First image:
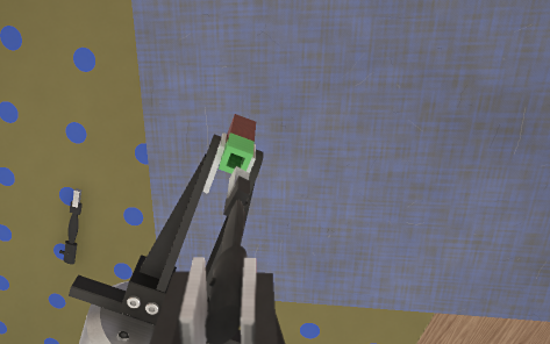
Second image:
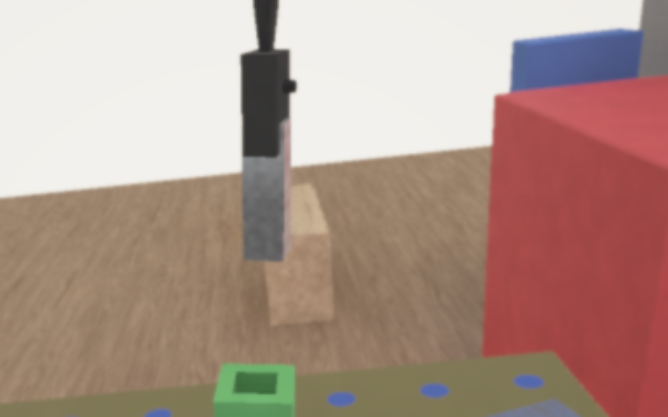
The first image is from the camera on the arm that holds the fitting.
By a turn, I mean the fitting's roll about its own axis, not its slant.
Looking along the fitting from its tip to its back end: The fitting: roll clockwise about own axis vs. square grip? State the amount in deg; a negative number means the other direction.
-28

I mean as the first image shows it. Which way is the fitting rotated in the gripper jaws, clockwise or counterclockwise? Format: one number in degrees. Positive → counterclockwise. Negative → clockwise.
-28

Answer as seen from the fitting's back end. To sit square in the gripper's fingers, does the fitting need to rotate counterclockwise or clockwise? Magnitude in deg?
28 degrees counterclockwise

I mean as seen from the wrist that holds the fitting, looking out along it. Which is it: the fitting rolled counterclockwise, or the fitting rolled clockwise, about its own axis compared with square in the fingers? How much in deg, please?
28 degrees clockwise
